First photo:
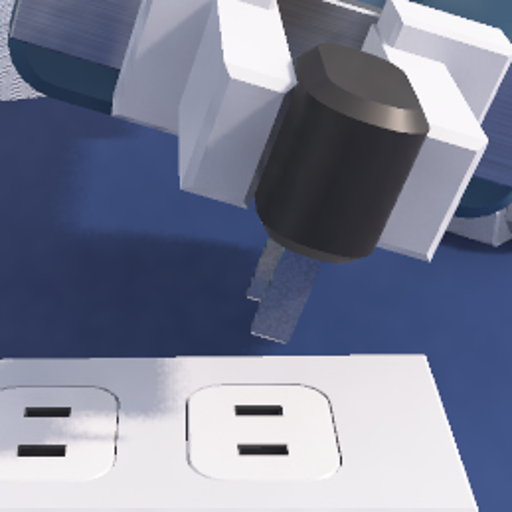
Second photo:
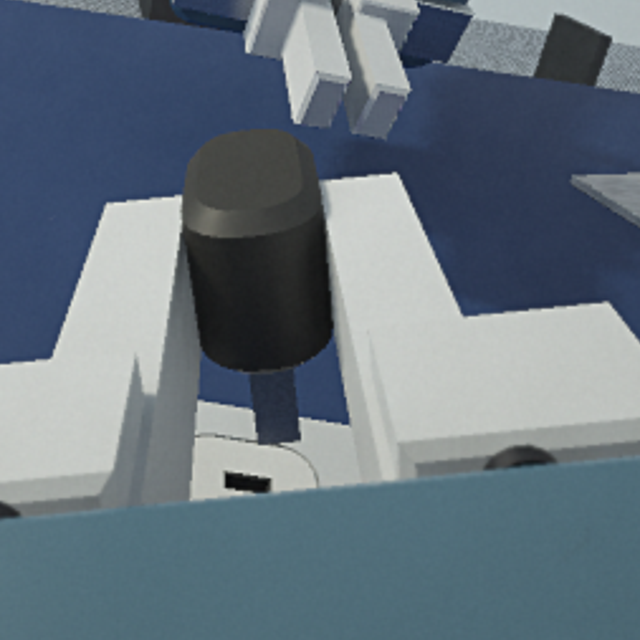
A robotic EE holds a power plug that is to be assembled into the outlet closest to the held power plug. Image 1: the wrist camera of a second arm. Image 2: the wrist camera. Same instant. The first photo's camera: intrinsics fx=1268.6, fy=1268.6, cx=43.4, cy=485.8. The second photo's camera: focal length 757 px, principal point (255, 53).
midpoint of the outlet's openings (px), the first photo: (260, 429)
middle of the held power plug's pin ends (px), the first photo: (265, 318)
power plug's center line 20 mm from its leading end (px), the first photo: (312, 207)
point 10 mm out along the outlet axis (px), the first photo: (262, 379)
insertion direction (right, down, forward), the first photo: [0.06, 0.82, 0.56]
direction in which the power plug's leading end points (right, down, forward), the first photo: [-0.26, 0.78, 0.57]
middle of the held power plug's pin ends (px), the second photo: (277, 409)
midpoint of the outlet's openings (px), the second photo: (248, 516)
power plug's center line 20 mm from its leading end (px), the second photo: (264, 297)
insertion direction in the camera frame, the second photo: [-0.21, 0.94, 0.28]
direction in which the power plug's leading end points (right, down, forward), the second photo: [0.10, 0.95, 0.29]
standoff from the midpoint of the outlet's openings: 2.13 cm
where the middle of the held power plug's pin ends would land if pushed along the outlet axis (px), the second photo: (248, 515)
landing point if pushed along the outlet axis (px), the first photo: (260, 430)
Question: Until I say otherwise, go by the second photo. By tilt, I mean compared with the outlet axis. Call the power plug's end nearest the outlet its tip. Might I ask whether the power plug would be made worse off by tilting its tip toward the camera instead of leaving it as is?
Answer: No
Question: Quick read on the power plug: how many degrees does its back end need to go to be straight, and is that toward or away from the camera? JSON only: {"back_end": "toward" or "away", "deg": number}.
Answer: {"back_end": "away", "deg": 4}
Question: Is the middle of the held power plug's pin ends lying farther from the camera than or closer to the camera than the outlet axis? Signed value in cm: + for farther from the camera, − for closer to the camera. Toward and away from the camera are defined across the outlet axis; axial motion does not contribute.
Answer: +0.01
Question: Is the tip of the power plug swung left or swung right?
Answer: It's swung right.
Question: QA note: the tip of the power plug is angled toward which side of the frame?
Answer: Right
